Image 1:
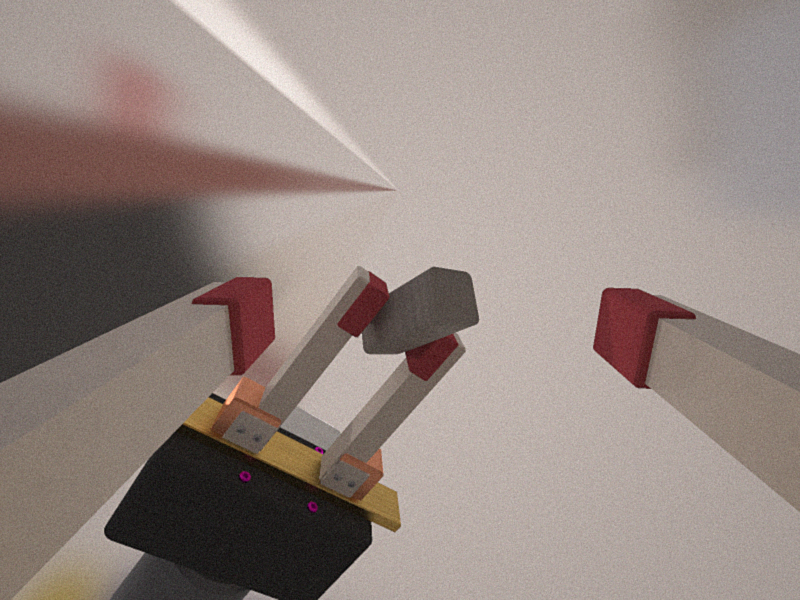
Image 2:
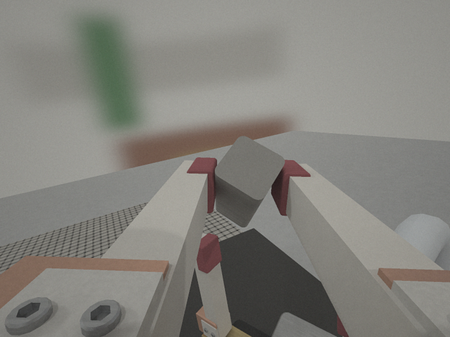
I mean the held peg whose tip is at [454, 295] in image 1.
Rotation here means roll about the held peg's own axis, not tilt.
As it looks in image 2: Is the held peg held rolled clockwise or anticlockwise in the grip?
Clockwise
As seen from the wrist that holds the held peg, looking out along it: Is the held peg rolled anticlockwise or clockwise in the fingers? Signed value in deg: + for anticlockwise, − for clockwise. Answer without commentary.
-31
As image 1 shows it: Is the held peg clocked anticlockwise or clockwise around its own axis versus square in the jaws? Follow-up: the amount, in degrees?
31° anticlockwise
